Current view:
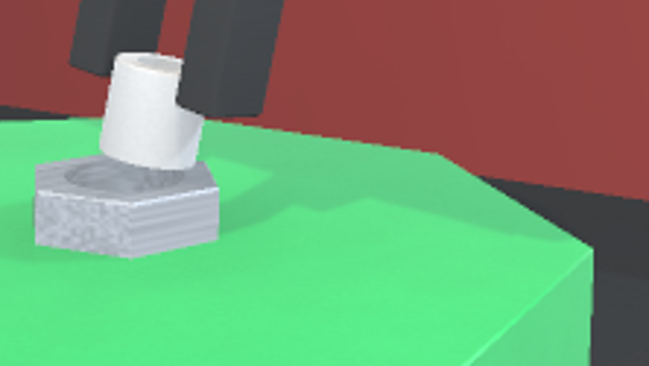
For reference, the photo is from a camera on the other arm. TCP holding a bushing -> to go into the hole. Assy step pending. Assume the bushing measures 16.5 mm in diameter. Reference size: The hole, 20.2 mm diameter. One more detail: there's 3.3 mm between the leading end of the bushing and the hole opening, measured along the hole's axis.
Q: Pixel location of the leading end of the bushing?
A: (146, 154)
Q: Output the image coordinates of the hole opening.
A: (124, 175)
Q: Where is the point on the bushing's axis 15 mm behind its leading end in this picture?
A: (163, 68)
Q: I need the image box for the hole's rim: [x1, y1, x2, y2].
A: [64, 160, 185, 191]
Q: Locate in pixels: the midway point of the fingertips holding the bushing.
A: (162, 89)
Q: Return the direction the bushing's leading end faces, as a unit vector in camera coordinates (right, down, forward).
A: [-0.19, 0.98, 0.07]
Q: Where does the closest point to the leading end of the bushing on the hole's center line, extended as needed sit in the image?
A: (125, 156)
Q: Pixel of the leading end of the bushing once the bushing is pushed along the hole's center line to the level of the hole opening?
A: (146, 173)
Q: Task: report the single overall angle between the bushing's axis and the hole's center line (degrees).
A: 10 degrees
